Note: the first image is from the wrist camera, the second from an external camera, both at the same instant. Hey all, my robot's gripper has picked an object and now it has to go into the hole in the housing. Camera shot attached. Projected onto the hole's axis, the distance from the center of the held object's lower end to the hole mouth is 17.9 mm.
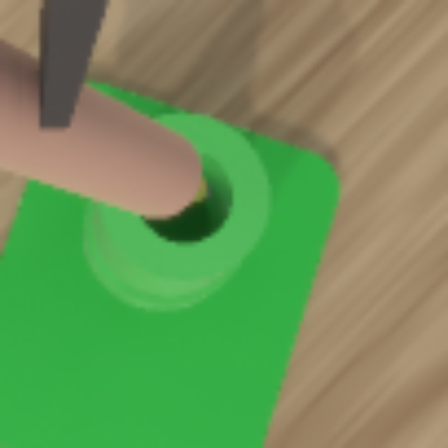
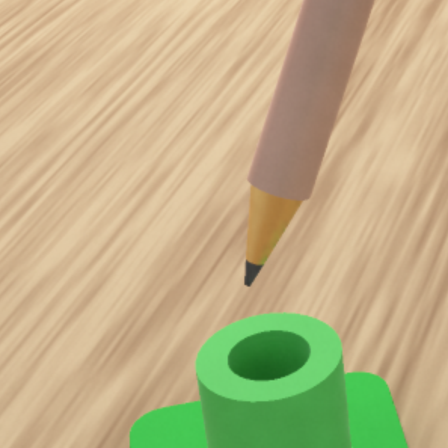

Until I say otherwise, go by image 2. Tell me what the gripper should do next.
Swing the object's tail end 23° to the left and 10° nearer to the camera, pivoting on its lower end. Shift the object 3 mm to the right and 2 mm nearer to the camera. Then slide it straight in.
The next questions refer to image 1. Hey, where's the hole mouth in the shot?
(184,195)
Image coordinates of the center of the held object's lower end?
(205,194)
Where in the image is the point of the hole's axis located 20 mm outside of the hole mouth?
(196,176)
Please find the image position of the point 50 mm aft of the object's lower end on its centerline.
(89,143)
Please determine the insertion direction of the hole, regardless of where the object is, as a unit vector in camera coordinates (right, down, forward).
[0.07, 0.20, 0.98]
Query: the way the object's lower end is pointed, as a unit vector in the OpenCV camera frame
[0.49, 0.17, 0.85]
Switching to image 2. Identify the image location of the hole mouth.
(269,354)
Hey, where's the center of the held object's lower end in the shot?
(247,284)
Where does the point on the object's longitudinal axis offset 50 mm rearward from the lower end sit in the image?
(316,70)
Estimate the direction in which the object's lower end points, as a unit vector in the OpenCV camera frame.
[-0.32, 0.93, 0.17]
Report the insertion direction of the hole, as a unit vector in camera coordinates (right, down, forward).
[0.03, 0.90, 0.44]
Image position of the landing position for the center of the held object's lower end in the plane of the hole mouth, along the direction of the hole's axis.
(256,352)
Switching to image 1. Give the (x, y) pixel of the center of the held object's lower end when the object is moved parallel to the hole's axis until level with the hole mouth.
(194,209)
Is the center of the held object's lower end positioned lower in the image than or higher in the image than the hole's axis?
lower
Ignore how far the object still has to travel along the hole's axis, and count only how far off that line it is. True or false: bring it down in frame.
False
